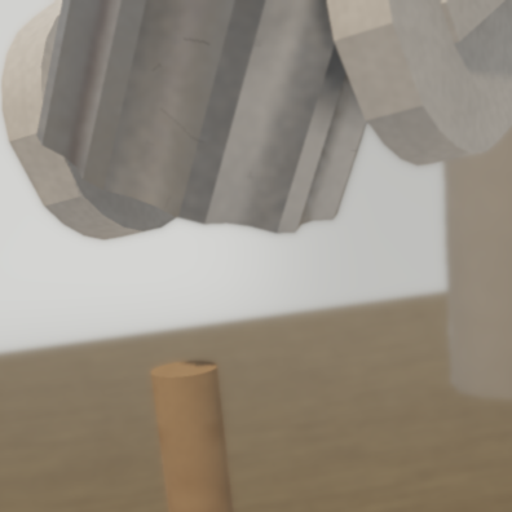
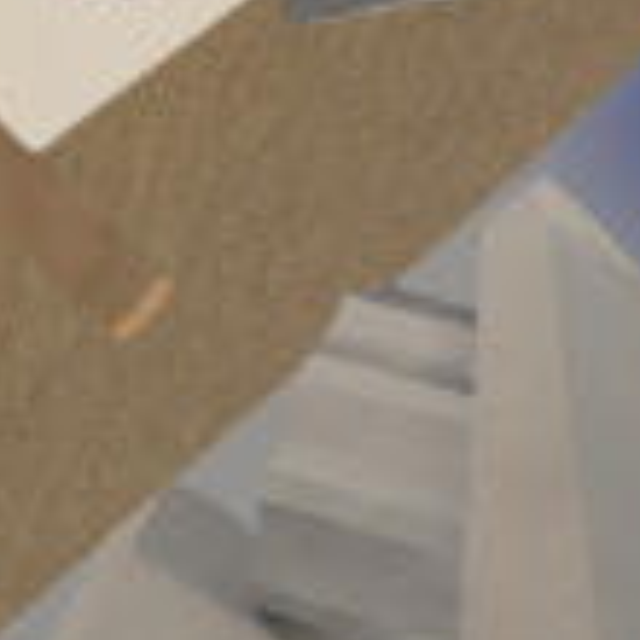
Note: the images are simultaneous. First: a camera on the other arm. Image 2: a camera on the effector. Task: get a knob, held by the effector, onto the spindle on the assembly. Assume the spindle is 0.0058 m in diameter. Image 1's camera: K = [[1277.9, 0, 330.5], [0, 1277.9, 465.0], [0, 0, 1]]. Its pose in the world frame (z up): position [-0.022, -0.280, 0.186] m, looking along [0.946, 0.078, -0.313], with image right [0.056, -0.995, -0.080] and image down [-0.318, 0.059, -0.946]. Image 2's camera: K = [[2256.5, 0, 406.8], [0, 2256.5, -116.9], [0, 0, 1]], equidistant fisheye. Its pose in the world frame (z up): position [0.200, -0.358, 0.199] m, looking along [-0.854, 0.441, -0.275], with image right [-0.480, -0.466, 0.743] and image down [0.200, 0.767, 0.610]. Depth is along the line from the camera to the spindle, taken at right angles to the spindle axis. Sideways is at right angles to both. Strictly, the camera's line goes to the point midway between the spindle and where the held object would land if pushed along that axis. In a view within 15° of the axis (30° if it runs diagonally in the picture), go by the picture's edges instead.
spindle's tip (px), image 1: (184, 368)
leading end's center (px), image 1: (191, 162)
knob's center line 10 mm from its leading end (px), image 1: (222, 44)
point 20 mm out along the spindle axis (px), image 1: (155, 127)
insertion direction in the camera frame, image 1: [0.08, 0.95, 0.31]
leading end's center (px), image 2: (318, 463)
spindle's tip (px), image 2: (142, 308)
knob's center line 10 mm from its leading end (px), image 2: (461, 504)
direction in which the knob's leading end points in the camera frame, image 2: [-0.94, -0.22, 0.25]
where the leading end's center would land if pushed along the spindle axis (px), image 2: (136, 298)
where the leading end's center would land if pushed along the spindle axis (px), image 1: (213, 360)

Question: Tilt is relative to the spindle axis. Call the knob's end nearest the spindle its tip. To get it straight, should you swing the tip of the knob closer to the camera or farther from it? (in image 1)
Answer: closer

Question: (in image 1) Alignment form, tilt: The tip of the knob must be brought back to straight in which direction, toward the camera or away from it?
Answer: The tip must be brought back 16° toward the camera.

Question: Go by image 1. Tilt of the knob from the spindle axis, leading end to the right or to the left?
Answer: left

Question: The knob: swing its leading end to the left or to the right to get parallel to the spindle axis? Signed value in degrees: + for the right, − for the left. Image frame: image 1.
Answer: +20

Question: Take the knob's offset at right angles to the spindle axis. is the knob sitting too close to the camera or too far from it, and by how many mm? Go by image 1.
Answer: too far from the camera, 1.8 mm

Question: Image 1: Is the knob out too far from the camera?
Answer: Yes
